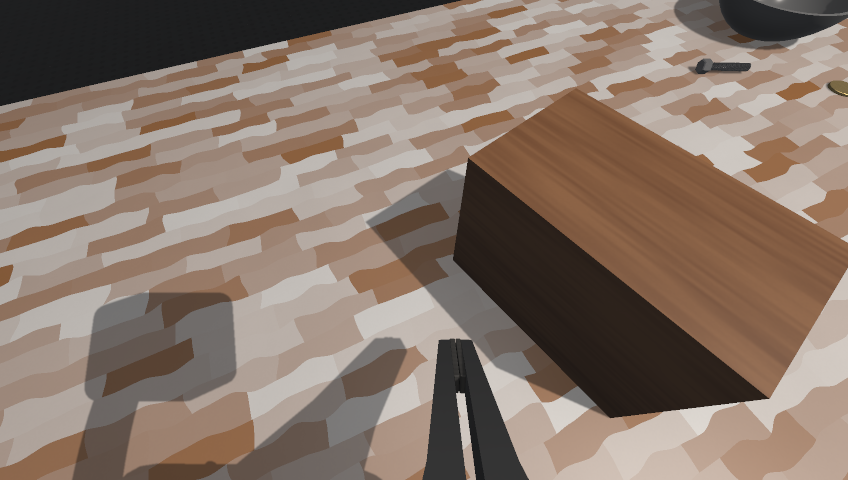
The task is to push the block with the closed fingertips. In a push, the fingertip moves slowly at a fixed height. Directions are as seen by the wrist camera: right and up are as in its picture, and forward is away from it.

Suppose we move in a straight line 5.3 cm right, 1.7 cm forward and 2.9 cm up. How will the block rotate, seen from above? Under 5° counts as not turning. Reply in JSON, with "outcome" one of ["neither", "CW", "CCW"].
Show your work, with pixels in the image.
The push goes from (454, 346) to (583, 259).
In the image, it goes mostly right.
The center of mass is at (593, 256). Projected to the push's height, it's at (596, 253).
The push's line passes through the center of mass.
Pushing right, through the center of mass, slides it with almost no turn.
Answer: {"outcome": "neither"}
